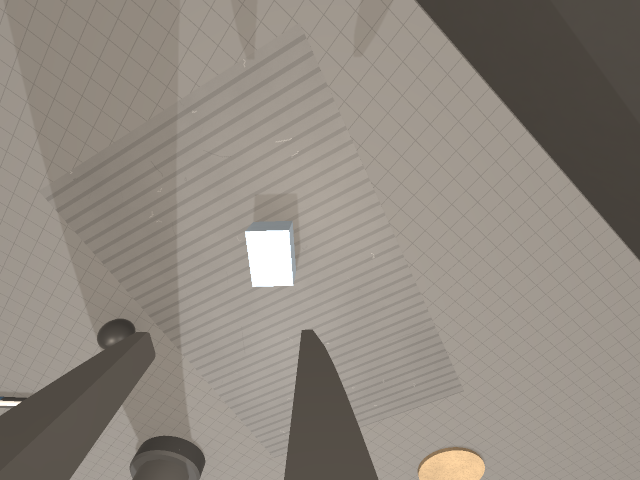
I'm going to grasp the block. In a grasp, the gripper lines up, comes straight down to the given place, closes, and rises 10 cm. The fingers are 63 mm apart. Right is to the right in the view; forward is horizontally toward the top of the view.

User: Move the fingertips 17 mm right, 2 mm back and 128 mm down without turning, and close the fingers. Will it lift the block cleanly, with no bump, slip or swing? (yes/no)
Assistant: no

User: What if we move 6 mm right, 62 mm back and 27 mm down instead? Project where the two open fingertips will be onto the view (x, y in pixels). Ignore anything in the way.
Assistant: (212, 394) and (317, 392)

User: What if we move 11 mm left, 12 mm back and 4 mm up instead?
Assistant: (126, 374) and (276, 372)

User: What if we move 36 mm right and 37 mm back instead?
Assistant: (245, 406) and (380, 404)

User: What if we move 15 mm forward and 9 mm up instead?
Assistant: (128, 329) and (299, 327)
